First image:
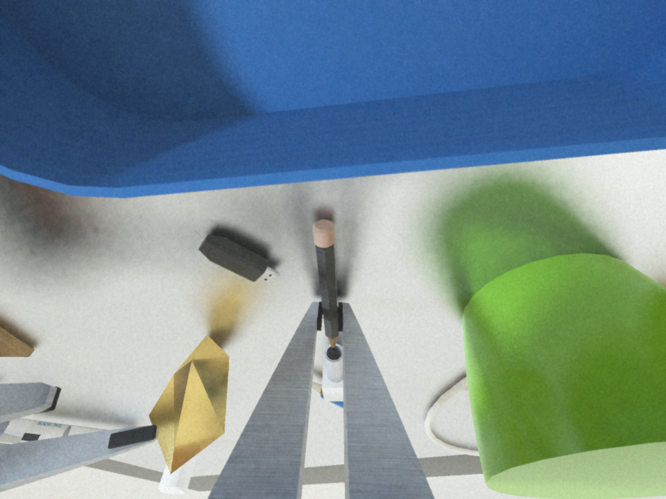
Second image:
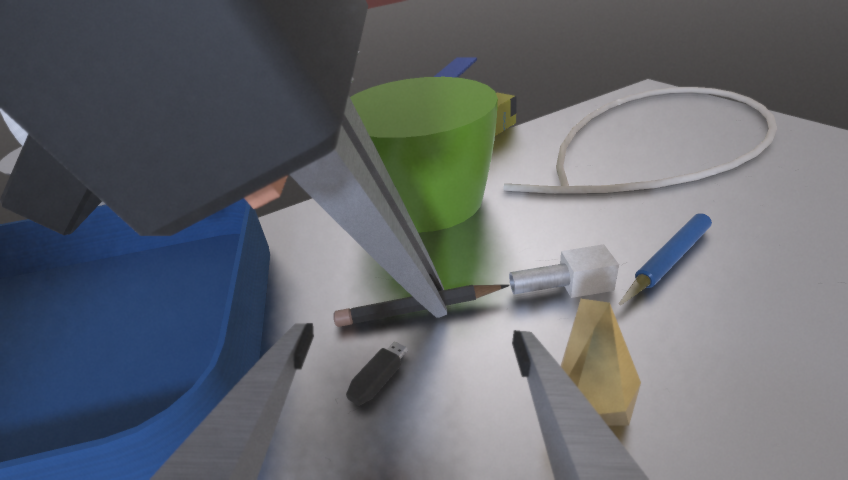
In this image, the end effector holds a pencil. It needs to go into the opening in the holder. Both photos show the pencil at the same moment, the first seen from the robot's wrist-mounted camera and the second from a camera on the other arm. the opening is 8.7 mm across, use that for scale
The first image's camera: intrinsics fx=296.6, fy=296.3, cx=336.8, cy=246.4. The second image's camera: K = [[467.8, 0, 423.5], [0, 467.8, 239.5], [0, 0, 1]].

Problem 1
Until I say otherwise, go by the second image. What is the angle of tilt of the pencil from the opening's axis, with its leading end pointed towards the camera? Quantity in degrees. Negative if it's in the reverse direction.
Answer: 1

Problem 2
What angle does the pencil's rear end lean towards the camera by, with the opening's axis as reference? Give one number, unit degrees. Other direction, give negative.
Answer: -1

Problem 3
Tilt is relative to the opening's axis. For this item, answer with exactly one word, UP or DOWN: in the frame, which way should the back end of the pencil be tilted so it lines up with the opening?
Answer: UP

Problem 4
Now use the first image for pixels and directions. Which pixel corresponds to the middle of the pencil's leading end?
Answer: (333, 350)

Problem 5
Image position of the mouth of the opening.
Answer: (334, 352)

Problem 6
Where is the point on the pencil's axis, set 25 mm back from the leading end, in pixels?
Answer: (331, 324)

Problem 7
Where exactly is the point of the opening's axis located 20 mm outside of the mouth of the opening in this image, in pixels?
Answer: (332, 333)

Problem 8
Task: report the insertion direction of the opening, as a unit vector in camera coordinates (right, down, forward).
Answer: [0.03, 0.73, 0.69]

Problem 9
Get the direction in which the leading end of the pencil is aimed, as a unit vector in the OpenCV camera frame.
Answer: [0.03, 0.75, 0.66]

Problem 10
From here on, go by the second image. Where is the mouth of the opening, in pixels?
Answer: (512, 283)

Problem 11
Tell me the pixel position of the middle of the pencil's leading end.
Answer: (509, 285)

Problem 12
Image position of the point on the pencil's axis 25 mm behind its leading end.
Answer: (459, 294)

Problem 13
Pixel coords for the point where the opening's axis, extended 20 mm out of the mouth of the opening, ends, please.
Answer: (472, 289)

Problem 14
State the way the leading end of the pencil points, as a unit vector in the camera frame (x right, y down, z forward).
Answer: [0.98, -0.19, 0.02]

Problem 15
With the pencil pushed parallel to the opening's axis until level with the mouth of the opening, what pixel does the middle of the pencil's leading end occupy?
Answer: (512, 284)

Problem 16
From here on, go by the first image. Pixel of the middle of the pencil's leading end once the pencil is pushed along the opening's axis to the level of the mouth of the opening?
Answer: (333, 351)
